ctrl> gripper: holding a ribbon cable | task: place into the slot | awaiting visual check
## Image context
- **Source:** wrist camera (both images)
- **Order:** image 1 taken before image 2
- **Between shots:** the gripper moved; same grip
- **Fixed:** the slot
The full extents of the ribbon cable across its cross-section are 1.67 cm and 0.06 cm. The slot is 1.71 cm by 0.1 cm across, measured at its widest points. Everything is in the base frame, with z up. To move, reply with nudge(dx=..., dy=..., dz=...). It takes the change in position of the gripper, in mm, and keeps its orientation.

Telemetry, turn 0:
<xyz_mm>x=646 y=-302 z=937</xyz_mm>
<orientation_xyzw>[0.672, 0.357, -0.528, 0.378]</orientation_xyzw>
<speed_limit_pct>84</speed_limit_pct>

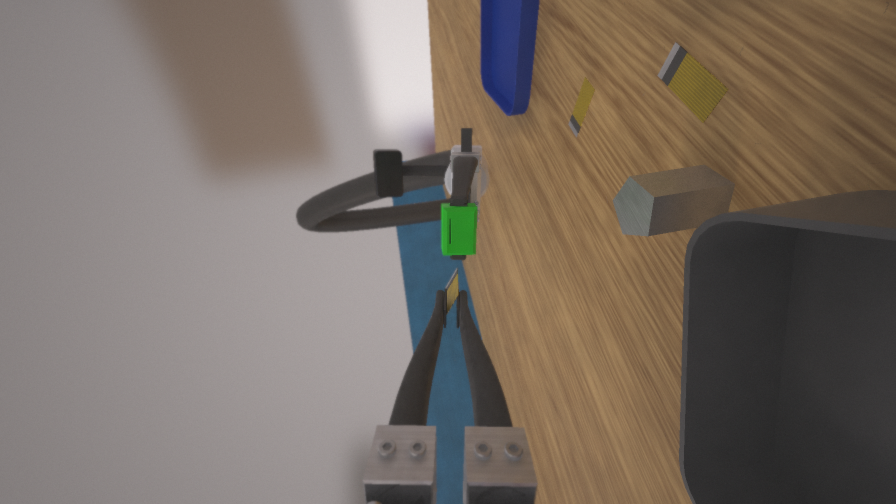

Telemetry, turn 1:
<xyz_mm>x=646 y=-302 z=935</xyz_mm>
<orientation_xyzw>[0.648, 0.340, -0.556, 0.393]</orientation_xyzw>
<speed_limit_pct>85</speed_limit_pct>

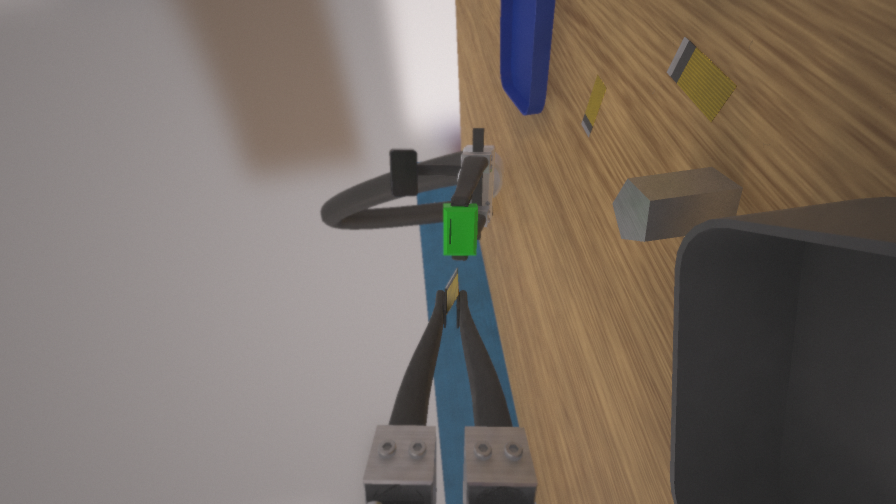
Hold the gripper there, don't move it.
nudge(dx=0, dy=0, dz=0)
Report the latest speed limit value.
85%
